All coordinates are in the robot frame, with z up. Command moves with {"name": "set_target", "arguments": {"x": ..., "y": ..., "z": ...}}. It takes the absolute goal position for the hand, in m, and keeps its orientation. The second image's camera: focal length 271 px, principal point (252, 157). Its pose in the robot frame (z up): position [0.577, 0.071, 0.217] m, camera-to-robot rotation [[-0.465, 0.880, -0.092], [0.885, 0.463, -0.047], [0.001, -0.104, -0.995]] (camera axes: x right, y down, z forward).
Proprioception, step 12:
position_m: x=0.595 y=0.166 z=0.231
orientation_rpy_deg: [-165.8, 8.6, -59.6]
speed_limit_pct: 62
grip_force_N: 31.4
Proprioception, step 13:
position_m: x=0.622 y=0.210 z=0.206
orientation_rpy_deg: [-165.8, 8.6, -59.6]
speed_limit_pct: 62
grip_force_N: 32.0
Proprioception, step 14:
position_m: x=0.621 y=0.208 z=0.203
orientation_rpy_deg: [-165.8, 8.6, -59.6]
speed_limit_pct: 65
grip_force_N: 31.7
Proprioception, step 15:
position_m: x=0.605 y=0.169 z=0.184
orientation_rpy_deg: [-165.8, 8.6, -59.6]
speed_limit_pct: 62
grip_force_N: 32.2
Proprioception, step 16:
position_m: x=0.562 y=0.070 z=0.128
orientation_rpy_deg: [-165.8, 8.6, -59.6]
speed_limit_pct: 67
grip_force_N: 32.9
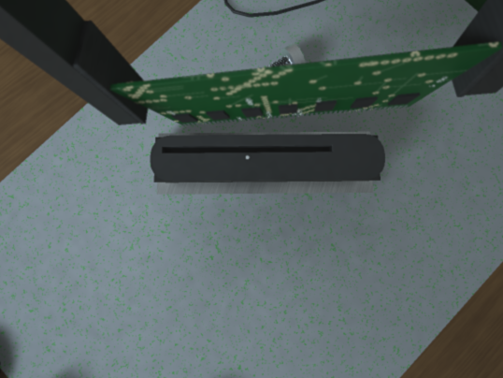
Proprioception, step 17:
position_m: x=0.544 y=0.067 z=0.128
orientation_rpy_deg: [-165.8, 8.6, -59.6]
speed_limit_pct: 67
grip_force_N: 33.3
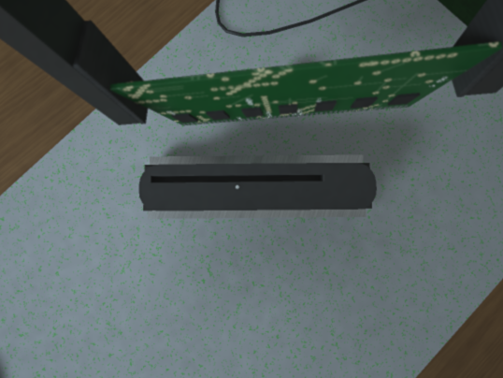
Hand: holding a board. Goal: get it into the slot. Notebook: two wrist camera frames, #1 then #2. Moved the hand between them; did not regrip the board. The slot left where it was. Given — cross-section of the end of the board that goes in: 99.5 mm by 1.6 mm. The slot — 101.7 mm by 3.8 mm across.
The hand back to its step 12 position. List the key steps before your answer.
Now at x=0.544 y=0.067 z=0.128
Move by x=0.051 y=0.099 z=0.103
x: 0.544 + 0.051 = 0.595
y: 0.067 + 0.099 = 0.166
z: 0.128 + 0.103 = 0.231
=> {"name": "set_target", "arguments": {"x": 0.595, "y": 0.166, "z": 0.231}}

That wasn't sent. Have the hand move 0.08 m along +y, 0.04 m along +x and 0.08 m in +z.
{"name": "set_target", "arguments": {"x": 0.584, "y": 0.147, "z": 0.208}}
